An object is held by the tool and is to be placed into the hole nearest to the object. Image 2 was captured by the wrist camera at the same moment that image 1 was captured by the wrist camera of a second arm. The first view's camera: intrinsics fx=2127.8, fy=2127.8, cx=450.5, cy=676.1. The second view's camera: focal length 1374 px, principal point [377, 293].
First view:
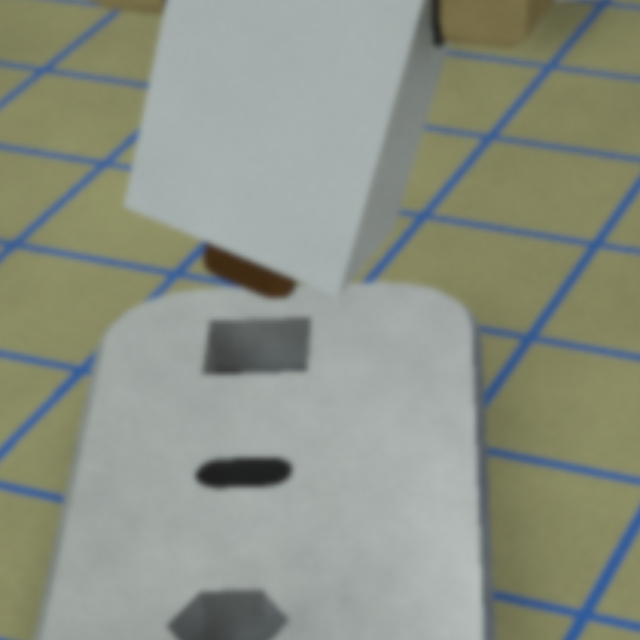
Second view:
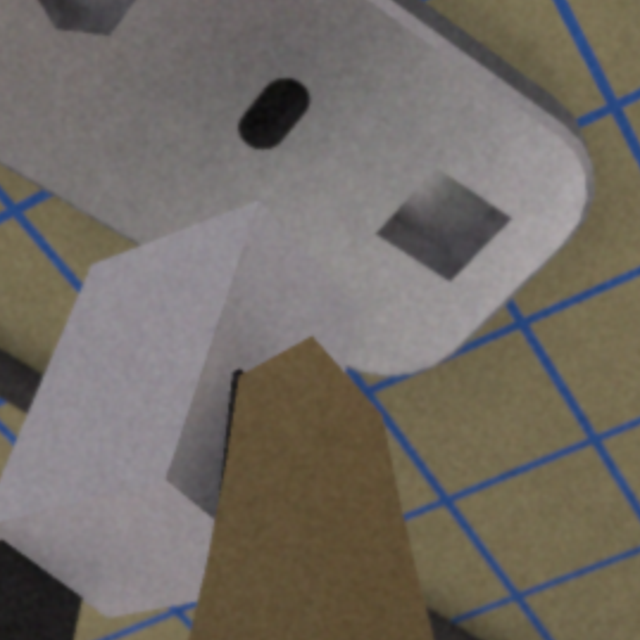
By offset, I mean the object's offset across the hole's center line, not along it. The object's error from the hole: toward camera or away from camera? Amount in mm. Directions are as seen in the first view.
Toward camera, 1.0 mm.
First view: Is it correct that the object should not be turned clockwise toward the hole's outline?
Yes
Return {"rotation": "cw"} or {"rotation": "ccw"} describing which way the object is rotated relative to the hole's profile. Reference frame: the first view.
{"rotation": "cw"}
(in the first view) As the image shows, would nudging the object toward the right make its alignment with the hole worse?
Yes
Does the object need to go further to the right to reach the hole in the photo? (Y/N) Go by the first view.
N
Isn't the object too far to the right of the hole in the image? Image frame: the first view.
Yes
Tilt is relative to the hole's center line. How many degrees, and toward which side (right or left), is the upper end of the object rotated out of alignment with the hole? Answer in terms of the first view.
18° to the right
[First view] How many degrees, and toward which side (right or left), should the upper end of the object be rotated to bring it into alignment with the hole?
18° to the left
